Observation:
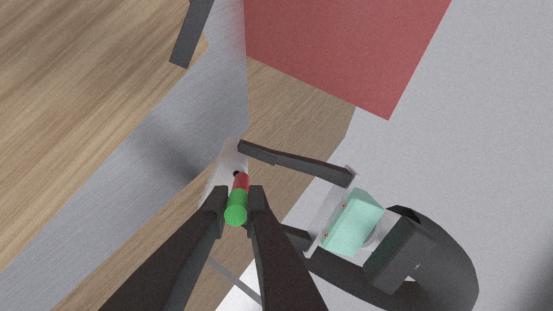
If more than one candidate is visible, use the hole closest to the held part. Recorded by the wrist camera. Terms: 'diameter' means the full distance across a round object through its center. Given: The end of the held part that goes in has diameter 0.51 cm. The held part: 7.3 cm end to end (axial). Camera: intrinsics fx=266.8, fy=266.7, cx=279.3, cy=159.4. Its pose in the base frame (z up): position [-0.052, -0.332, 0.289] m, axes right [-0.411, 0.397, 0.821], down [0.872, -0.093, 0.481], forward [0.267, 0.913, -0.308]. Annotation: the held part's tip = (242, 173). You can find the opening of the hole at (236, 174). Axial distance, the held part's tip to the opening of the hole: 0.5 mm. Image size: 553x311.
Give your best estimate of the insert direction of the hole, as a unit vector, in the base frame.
[0.00, 0.85, -0.53]

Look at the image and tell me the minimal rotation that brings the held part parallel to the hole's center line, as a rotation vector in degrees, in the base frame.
[-3, 4, 6]

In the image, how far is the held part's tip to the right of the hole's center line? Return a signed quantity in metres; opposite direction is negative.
0.0042

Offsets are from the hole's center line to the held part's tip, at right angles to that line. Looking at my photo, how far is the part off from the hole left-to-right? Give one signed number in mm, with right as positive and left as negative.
+4.2 mm

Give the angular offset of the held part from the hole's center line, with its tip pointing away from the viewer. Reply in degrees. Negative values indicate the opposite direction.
7

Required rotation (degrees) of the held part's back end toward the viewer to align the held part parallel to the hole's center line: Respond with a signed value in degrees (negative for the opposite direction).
-7

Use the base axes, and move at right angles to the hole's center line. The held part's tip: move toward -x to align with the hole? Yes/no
no

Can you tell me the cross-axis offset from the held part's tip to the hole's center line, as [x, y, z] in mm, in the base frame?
[2.0, -2.0, -3.2]

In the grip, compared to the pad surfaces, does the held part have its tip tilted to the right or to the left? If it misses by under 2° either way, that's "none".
none

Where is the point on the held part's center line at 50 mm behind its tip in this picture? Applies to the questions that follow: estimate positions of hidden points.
(238, 197)

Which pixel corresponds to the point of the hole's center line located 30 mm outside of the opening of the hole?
(234, 192)

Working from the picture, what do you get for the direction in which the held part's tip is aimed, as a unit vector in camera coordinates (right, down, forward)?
[-0.09, -0.21, 0.97]

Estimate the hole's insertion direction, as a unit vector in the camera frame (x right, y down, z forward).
[-0.09, -0.33, 0.94]

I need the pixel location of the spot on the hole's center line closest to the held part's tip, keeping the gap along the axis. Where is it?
(236, 174)

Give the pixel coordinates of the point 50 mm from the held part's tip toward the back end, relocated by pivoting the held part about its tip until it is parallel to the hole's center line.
(239, 208)

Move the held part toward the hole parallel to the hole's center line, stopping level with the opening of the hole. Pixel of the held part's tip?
(242, 173)
